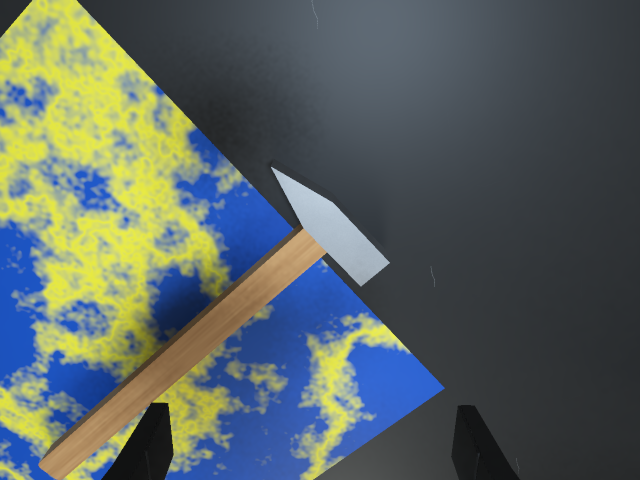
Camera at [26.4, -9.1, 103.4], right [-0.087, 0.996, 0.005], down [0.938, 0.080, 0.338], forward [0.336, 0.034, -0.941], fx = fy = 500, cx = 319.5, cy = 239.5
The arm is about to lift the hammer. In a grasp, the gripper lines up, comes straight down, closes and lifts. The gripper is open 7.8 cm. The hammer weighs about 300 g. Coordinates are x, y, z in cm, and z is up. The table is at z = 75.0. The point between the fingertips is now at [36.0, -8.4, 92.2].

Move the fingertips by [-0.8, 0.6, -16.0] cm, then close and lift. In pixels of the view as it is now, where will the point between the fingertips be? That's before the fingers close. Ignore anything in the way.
[326, 224]

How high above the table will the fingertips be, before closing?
1.2 cm

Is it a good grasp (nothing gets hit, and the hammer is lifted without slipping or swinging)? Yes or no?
Yes

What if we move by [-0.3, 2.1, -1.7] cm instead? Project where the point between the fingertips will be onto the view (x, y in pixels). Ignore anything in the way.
[383, 388]

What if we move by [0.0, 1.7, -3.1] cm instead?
[363, 369]
